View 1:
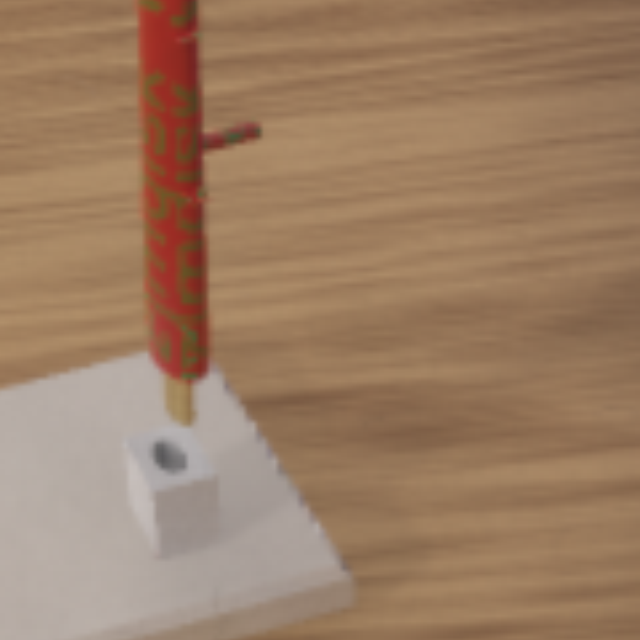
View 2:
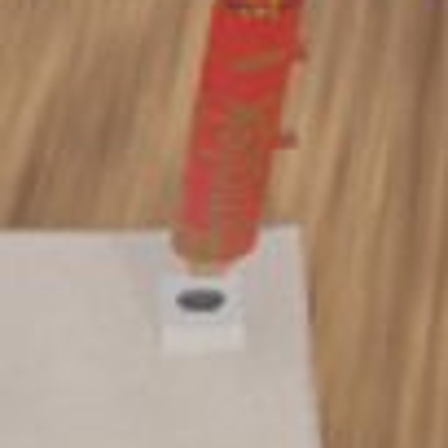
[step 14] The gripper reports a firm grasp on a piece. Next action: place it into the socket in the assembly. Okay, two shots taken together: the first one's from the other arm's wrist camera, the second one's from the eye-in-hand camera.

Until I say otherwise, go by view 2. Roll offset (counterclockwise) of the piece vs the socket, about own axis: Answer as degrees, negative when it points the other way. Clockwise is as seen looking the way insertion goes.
4.1

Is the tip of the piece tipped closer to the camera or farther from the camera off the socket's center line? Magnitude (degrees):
2.0° closer

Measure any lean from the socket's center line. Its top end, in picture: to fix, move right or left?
left

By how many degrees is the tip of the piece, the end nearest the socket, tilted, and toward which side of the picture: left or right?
4.6° to the left

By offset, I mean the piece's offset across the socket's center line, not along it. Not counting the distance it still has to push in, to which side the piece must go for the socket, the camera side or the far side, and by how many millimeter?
To the camera side, 1.0 mm.

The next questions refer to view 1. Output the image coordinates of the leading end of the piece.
[179, 410]

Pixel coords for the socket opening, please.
[169, 456]

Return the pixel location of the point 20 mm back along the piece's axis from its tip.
[172, 173]

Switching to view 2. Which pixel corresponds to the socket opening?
[201, 299]

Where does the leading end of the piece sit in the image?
[208, 269]

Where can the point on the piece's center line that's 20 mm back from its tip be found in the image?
[231, 147]

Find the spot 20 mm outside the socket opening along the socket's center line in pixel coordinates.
[199, 194]

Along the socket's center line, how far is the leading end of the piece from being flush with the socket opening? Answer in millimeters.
4.1 mm

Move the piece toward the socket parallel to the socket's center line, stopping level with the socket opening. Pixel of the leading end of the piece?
[208, 289]

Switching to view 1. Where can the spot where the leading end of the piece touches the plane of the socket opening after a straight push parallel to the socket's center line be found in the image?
[184, 457]
